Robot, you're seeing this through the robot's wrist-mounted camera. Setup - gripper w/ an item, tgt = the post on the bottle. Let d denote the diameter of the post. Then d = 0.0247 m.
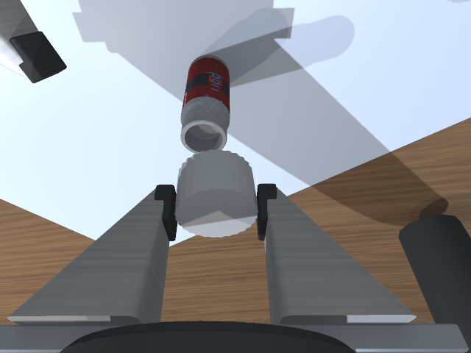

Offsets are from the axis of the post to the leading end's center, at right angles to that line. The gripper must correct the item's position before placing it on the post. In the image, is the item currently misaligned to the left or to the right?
To the right
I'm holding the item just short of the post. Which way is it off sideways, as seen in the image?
Right.
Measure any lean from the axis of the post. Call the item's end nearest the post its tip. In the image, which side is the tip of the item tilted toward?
Left
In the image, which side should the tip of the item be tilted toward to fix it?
Right
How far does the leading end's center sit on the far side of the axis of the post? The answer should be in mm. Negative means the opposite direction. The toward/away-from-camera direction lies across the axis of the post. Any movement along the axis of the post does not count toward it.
-17
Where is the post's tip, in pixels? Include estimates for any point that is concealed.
(203, 139)
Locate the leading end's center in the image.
(215, 177)
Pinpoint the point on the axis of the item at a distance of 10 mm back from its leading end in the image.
(216, 196)
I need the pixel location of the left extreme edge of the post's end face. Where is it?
(181, 137)
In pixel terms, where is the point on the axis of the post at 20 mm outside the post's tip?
(201, 166)
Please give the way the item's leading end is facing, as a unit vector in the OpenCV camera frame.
[-0.05, -0.73, 0.68]
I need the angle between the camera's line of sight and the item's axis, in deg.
47.1°
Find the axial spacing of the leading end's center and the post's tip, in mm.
41 mm
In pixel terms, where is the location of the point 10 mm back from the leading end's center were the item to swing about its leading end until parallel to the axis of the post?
(214, 197)
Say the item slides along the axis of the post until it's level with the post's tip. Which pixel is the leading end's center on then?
(217, 113)
